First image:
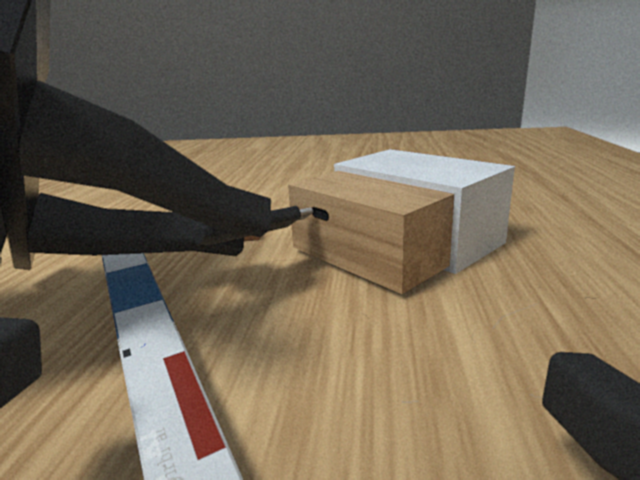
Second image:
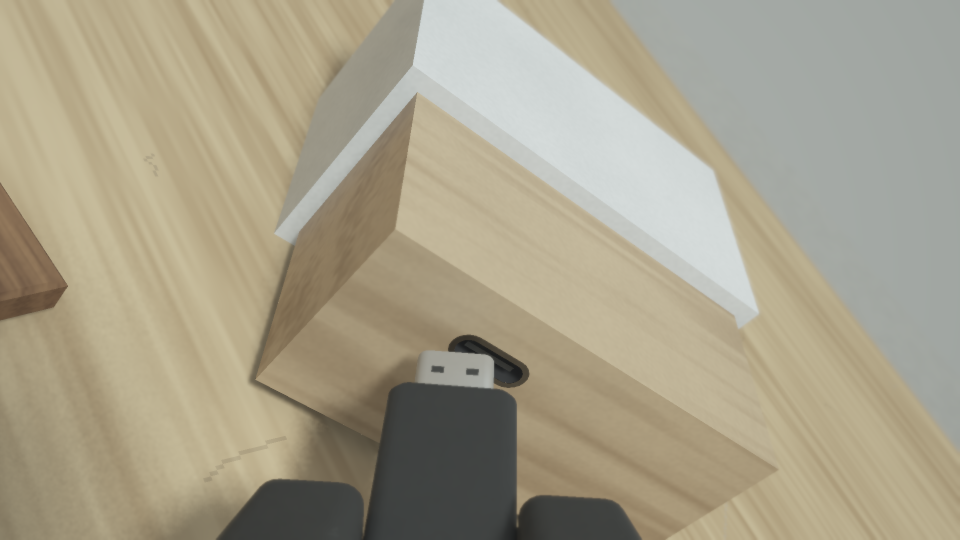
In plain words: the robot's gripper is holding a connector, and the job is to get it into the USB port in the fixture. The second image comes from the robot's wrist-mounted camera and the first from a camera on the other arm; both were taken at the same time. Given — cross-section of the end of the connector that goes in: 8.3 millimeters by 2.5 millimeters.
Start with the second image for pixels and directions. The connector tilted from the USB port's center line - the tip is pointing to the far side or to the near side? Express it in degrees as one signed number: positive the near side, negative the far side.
-6
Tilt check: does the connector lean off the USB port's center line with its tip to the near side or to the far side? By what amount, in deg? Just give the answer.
far side, 6°
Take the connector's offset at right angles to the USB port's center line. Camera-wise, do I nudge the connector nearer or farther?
farther
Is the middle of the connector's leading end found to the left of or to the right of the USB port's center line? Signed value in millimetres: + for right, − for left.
-3.7
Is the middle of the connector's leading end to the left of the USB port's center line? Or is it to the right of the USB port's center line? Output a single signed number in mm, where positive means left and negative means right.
+3.7
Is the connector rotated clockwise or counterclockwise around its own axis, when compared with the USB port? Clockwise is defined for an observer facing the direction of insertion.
counterclockwise
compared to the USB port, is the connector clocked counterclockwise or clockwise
counterclockwise
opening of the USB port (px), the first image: (320, 213)
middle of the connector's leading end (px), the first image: (307, 213)
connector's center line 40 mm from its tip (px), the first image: (210, 233)
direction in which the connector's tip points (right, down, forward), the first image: [0.80, -0.20, 0.57]
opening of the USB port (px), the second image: (489, 361)
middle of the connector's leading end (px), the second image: (456, 359)
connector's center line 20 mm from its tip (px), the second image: (444, 499)
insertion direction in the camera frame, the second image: [0.02, -0.63, 0.78]
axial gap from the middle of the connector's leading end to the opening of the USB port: 2.5 mm
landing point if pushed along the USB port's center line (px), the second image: (457, 344)
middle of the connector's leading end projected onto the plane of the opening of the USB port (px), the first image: (312, 211)
